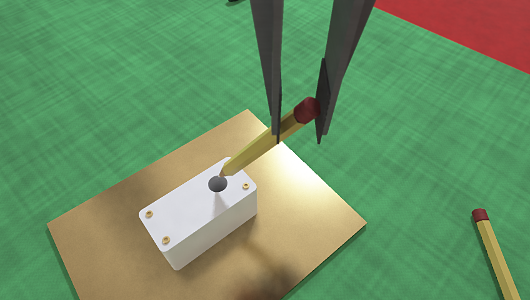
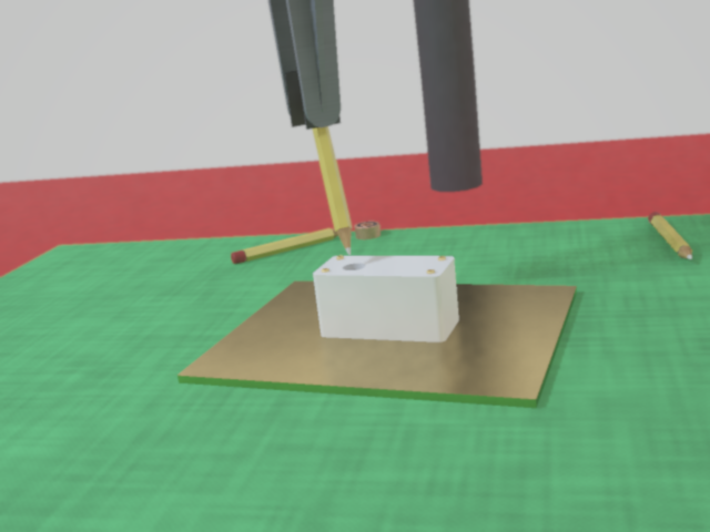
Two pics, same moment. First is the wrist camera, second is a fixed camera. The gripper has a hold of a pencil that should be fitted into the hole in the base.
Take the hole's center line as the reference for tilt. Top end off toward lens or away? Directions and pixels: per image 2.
away
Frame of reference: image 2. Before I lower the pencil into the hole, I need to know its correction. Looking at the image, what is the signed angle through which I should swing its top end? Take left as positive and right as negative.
-6°
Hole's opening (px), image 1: (217, 183)
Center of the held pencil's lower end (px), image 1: (218, 176)
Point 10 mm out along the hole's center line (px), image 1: (215, 175)
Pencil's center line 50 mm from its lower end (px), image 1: (261, 144)
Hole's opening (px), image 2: (354, 266)
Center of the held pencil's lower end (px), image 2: (349, 254)
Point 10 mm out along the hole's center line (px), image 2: (351, 247)
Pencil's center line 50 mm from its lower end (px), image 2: (328, 163)
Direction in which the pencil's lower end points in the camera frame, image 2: [0.22, 0.94, -0.26]
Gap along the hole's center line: 6 mm
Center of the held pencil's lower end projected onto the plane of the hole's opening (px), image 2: (350, 266)
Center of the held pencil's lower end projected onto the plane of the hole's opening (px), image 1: (219, 182)
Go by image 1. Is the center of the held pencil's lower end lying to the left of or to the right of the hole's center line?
Right
